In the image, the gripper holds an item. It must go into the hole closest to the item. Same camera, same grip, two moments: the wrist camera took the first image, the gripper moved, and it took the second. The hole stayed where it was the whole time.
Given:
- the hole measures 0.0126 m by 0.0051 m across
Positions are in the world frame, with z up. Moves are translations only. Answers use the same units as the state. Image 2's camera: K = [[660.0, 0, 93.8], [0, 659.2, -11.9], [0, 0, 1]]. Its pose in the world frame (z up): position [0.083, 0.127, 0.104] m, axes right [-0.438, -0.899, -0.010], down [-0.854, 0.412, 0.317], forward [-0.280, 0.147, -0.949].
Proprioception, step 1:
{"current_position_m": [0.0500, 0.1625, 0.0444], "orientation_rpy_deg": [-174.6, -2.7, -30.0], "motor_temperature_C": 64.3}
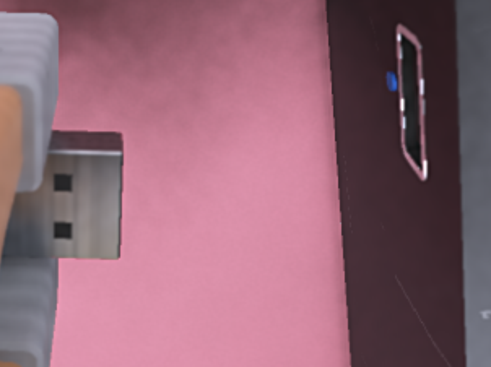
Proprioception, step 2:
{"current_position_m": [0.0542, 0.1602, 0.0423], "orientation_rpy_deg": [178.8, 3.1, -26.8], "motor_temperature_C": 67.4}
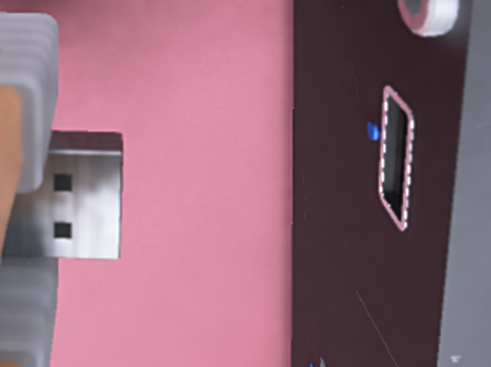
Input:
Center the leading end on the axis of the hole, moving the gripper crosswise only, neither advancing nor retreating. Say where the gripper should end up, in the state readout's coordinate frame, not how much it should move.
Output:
[0.0544, 0.1601, 0.0394]
